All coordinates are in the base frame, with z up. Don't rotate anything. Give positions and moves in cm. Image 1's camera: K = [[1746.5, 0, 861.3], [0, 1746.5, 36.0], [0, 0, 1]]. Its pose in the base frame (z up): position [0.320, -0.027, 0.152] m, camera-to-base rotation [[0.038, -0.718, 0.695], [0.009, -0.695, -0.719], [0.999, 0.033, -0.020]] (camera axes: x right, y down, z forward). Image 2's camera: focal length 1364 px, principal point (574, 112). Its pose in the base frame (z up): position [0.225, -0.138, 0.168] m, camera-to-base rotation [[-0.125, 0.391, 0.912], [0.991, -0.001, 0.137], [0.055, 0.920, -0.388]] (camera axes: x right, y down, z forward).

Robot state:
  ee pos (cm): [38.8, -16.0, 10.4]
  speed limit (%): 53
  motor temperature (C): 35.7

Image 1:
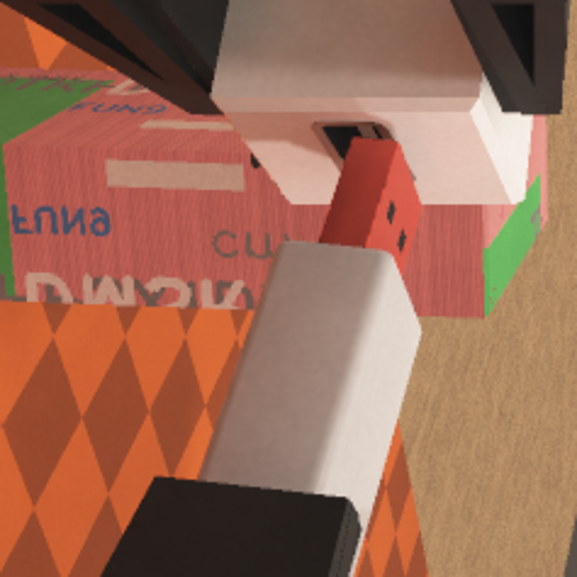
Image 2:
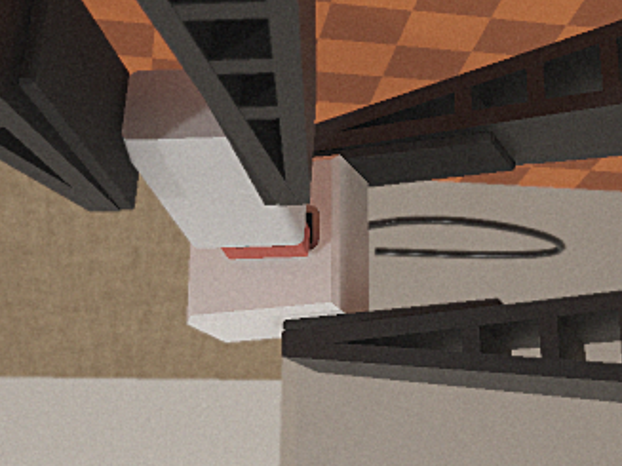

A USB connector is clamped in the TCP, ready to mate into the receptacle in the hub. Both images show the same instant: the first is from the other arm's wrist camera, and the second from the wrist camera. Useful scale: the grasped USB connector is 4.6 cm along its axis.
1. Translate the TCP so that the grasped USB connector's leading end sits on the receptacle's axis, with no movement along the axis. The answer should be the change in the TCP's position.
[0.0, 0.0, -0.3]
